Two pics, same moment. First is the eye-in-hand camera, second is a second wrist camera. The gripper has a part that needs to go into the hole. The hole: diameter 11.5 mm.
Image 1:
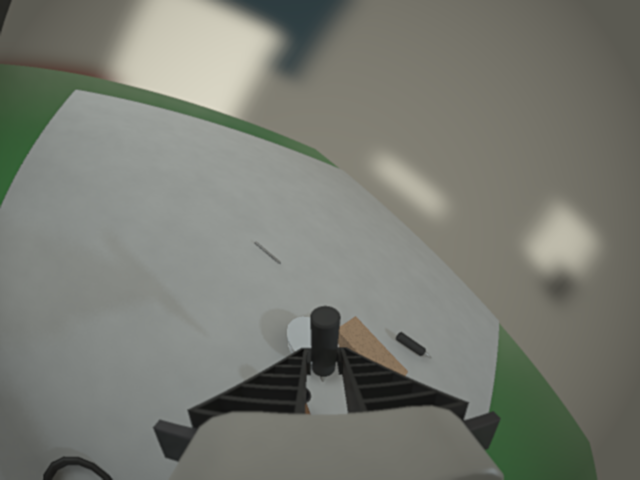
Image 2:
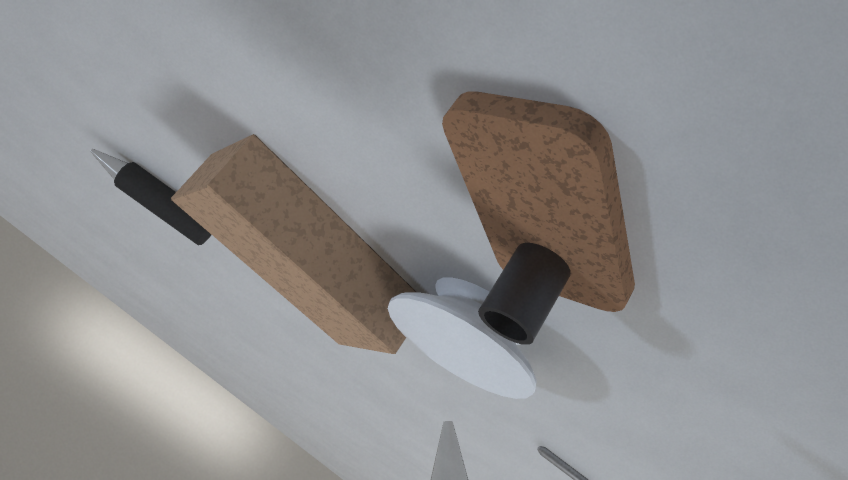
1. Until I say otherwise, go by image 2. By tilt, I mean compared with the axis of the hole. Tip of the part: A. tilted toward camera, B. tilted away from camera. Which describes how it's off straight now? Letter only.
B
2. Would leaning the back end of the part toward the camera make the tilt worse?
Yes
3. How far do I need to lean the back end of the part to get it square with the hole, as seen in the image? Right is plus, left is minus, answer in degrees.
-31°
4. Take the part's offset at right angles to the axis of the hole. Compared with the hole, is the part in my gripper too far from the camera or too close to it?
It's too close to the camera.
